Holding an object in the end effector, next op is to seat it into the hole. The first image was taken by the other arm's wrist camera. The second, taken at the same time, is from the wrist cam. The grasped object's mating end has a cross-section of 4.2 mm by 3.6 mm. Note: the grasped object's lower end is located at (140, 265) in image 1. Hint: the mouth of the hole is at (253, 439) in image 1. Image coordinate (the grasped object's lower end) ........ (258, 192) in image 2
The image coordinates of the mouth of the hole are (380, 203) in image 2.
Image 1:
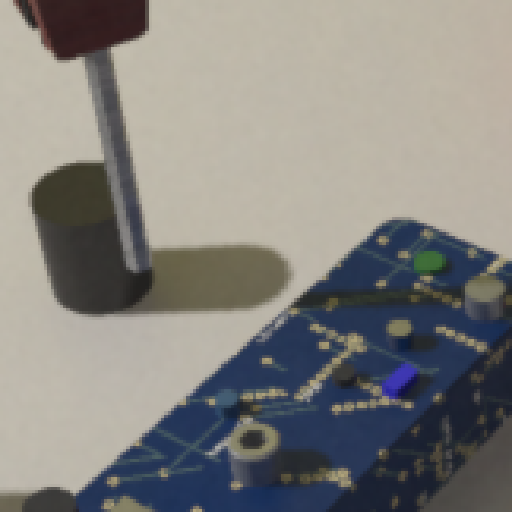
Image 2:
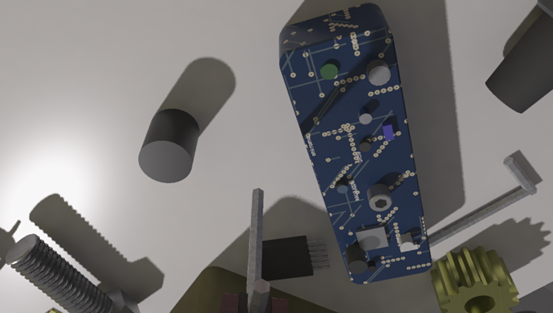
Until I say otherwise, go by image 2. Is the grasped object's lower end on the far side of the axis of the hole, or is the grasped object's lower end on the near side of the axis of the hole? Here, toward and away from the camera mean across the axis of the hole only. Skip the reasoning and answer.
Near side
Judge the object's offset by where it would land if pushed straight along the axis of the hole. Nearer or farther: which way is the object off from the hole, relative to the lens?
Nearer
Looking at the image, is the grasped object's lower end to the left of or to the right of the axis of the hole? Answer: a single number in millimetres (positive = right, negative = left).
-41.0
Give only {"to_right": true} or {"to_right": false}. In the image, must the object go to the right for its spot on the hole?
{"to_right": true}
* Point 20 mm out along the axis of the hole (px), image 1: (236, 339)
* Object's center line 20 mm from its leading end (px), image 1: (119, 164)
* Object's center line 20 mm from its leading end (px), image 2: (256, 235)
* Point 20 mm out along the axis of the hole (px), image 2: (391, 246)
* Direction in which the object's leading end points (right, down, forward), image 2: [0.00, -0.60, 0.80]
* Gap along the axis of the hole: 2.3 mm
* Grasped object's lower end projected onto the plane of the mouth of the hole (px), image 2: (258, 187)
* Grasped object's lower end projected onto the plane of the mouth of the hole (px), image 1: (142, 276)
